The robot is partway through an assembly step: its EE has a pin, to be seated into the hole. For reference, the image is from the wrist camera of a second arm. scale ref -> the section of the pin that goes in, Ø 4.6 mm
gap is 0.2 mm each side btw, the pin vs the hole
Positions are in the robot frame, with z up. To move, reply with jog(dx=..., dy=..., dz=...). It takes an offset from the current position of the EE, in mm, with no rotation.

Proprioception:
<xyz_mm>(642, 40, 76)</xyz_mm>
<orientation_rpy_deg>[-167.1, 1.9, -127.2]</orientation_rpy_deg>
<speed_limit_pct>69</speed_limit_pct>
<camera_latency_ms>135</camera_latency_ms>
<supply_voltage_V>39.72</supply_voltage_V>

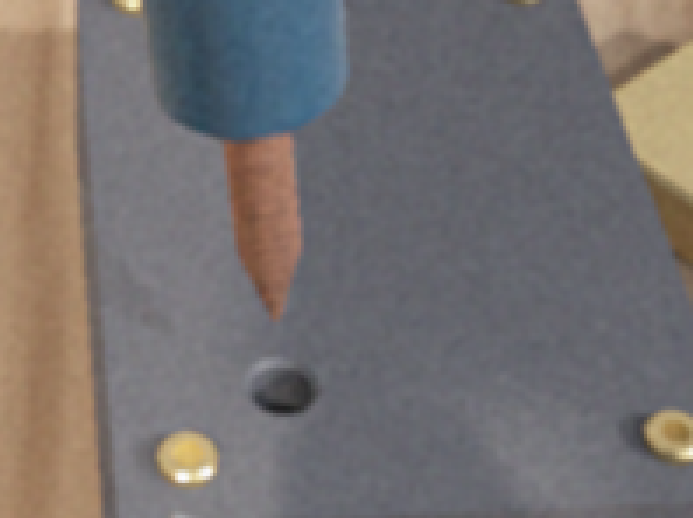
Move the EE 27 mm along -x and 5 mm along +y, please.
jog(dx=-27, dy=5, dz=0)
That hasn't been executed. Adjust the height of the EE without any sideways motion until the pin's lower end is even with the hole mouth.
jog(dx=0, dy=0, dz=-11)
